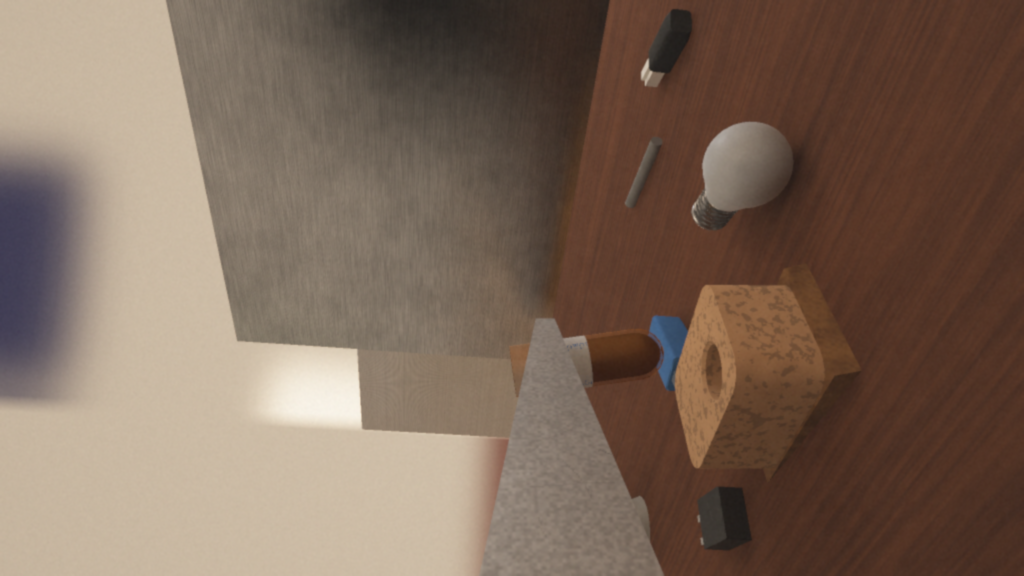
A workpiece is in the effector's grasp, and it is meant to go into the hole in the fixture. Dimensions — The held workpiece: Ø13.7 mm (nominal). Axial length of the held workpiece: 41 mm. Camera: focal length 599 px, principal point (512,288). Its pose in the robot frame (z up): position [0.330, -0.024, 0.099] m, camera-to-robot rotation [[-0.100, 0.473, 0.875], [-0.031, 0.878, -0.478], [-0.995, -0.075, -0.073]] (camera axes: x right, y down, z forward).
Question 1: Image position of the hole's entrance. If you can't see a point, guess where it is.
(711,372)

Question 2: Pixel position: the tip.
(662,350)

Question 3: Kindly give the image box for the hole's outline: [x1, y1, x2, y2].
[702, 344, 720, 400]

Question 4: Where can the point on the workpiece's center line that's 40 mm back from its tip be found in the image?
(515,371)

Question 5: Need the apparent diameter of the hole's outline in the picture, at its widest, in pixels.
56 px

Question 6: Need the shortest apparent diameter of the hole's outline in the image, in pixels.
18 px

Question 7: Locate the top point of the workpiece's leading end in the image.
(661,345)

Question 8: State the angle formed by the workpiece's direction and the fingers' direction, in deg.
86 degrees

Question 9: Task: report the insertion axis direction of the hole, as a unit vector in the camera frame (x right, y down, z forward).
[1.00, 0.00, 0.00]

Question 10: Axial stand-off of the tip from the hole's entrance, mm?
17.8 mm

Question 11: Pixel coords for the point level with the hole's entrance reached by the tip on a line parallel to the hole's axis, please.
(728,350)

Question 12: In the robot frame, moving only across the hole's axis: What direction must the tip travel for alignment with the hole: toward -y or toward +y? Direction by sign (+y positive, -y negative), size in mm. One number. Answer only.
0.0

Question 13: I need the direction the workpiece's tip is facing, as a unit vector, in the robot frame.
[-0.16, -0.16, -0.98]

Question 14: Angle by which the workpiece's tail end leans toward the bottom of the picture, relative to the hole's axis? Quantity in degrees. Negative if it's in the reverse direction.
8

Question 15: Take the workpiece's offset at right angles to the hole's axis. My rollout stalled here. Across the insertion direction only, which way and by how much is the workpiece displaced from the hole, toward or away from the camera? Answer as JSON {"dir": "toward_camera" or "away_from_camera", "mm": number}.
{"dir": "toward_camera", "mm": 14.8}

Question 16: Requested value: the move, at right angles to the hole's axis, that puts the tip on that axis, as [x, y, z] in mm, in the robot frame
[15.8, 0.0, -1.5]

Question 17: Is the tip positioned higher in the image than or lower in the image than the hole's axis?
higher

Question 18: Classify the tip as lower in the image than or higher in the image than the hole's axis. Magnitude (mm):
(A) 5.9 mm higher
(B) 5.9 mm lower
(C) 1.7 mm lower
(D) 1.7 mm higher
A

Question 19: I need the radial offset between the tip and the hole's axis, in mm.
15.9 mm
